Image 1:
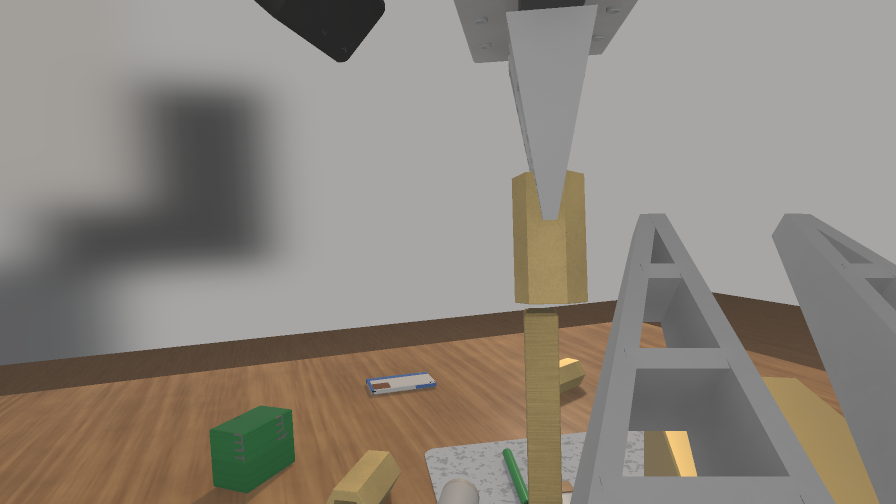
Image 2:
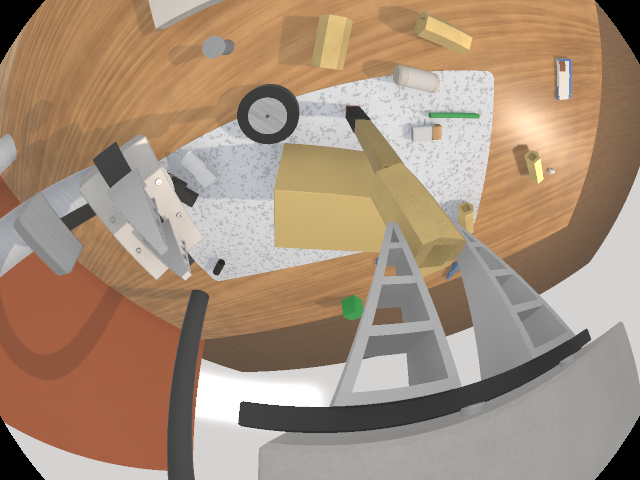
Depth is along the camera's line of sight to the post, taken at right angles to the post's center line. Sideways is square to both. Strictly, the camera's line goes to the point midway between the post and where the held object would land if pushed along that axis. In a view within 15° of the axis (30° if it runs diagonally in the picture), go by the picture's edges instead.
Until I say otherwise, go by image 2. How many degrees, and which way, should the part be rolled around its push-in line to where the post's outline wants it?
8.0° counterclockwise.
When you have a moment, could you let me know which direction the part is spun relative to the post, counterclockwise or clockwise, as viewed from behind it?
Clockwise
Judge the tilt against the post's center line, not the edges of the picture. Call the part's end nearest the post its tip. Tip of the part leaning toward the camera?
Yes
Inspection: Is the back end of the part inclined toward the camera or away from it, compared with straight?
The back end is inclined 3.9° away from the camera.
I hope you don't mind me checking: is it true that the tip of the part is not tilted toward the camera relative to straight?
No
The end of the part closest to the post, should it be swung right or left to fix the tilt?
It should be swung right.
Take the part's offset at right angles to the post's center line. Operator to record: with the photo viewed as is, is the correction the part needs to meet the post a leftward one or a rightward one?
Rightward
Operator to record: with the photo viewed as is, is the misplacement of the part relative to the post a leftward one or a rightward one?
Leftward
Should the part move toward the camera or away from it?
toward
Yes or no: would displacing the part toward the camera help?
Yes
